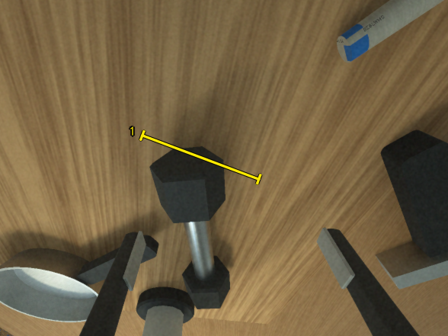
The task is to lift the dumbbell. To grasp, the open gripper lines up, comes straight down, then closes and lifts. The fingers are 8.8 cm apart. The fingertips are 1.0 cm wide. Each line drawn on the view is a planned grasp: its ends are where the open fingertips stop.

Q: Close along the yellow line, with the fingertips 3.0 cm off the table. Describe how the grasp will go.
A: It slips out as the fingers close.
